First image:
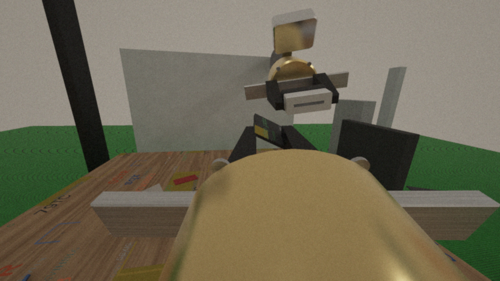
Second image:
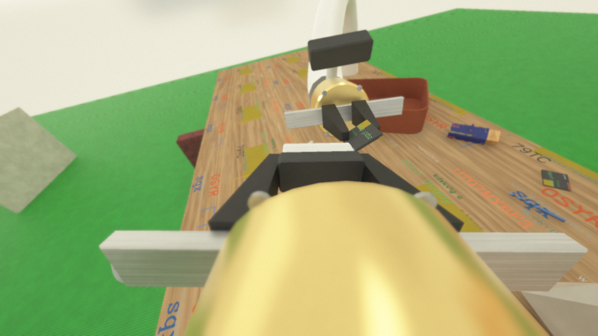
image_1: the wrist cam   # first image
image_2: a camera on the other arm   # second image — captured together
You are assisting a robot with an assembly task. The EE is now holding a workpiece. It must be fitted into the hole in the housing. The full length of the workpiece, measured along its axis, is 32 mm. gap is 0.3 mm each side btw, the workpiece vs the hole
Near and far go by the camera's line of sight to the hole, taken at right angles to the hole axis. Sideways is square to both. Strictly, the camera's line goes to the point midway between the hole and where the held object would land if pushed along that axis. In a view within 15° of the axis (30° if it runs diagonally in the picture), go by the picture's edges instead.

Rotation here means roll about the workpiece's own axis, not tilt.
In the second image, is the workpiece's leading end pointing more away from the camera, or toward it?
toward
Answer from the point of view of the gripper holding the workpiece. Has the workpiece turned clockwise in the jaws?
yes
